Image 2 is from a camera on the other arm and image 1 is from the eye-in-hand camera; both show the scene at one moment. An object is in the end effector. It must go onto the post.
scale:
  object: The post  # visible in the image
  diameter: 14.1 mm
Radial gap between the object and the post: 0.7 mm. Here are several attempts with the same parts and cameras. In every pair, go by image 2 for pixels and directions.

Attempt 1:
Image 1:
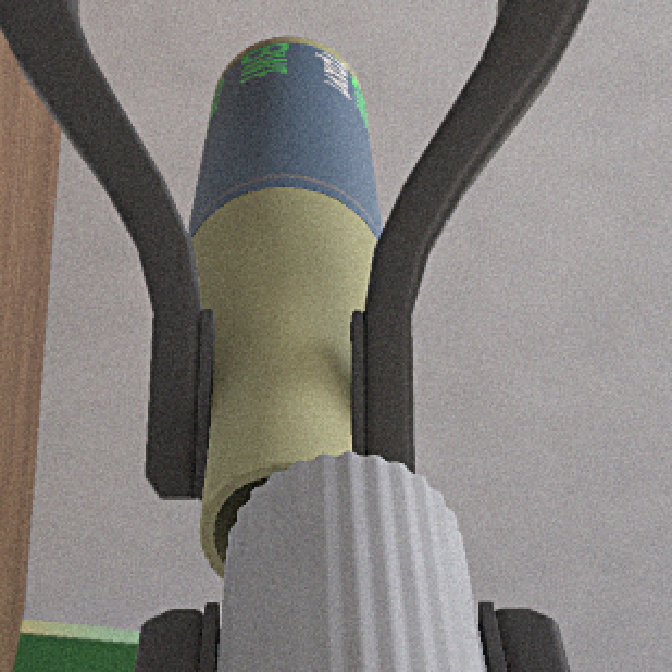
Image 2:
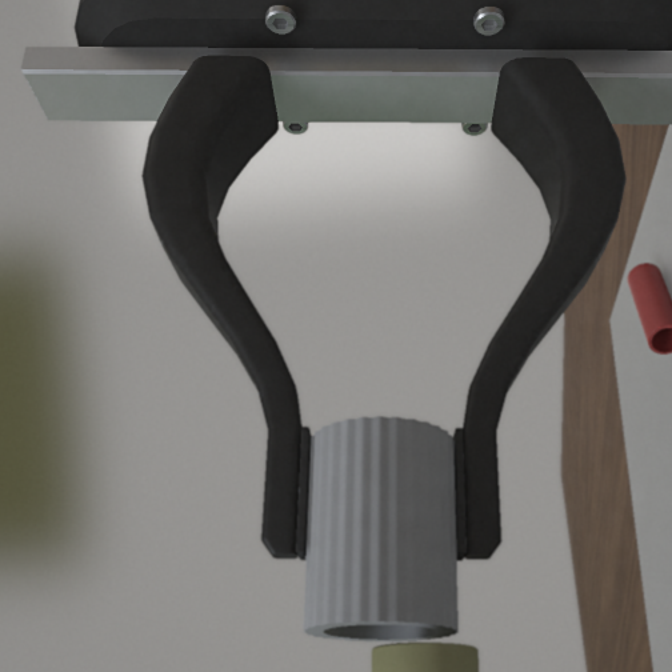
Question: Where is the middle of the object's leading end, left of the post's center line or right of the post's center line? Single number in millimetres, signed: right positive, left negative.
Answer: -5.8

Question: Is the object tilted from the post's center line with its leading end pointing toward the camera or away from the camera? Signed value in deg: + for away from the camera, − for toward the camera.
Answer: 0.0

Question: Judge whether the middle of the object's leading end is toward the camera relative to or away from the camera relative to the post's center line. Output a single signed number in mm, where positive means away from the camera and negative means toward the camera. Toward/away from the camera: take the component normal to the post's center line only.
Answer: +0.8

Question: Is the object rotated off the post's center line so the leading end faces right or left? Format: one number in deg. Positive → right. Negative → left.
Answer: 0.0
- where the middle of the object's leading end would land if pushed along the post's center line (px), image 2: (380, 648)
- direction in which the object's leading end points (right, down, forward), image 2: [0.00, 0.92, -0.40]

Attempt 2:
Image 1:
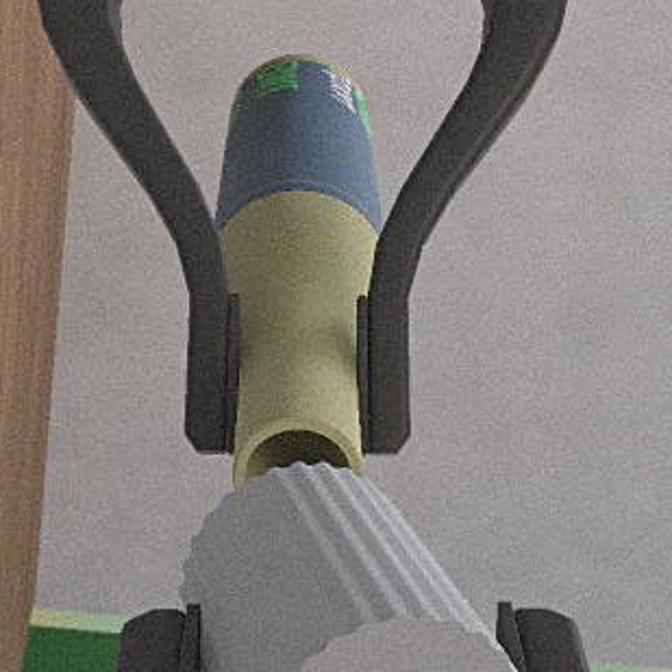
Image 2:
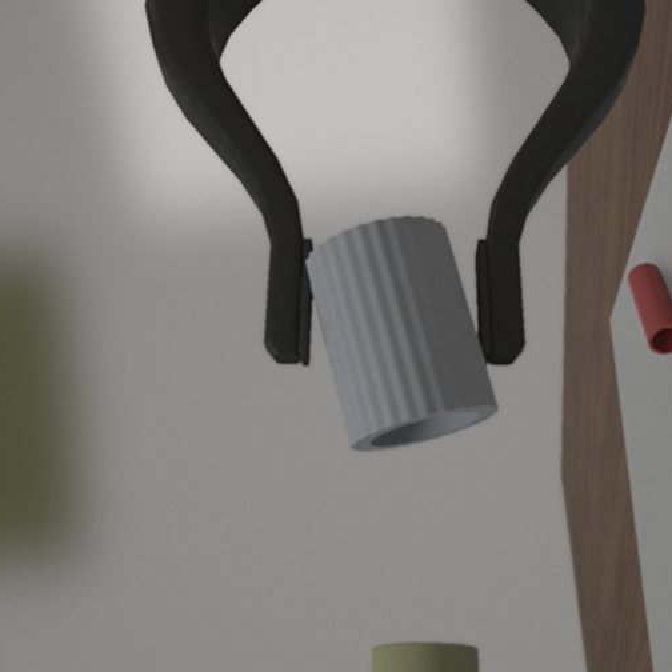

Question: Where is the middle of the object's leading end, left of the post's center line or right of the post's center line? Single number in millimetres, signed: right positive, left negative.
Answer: +0.4

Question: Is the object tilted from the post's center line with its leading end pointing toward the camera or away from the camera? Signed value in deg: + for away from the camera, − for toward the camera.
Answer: +10.4

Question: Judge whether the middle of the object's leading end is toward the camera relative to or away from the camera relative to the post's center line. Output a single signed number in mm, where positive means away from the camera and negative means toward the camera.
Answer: -8.0

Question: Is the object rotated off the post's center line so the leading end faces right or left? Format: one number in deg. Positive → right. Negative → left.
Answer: +14.2
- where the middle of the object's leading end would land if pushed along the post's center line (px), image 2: (427, 640)
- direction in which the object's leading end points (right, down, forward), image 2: [0.25, 0.94, -0.23]

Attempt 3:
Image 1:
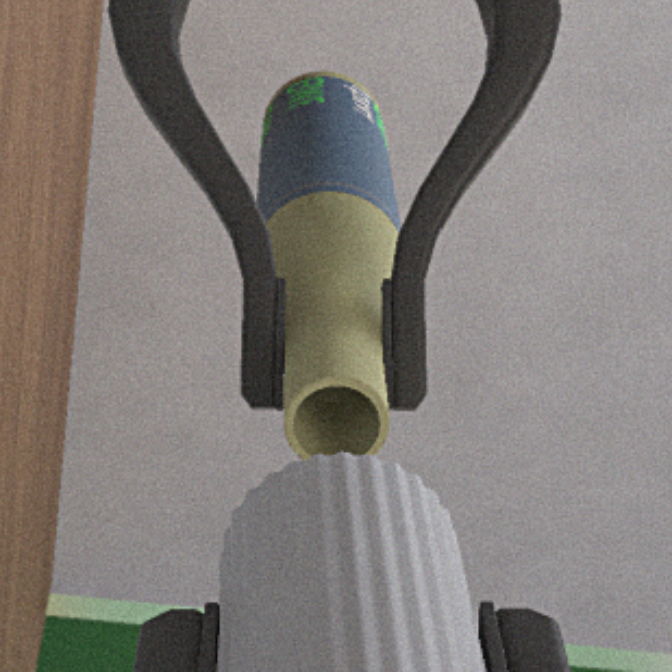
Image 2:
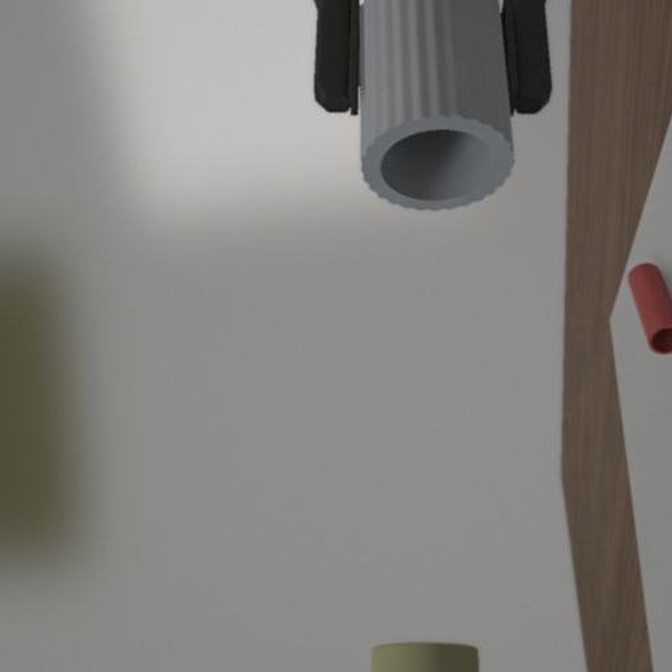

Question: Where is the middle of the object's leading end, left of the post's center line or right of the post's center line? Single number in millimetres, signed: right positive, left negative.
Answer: +2.7

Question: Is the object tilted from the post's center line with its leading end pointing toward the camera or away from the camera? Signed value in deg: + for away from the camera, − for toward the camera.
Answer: +0.1

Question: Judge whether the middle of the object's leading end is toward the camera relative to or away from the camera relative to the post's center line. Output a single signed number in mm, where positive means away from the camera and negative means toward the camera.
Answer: -22.9

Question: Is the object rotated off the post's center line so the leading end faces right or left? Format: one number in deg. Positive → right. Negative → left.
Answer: +1.6
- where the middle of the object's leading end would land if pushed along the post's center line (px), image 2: (447, 623)
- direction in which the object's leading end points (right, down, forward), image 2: [0.02, 0.92, -0.40]
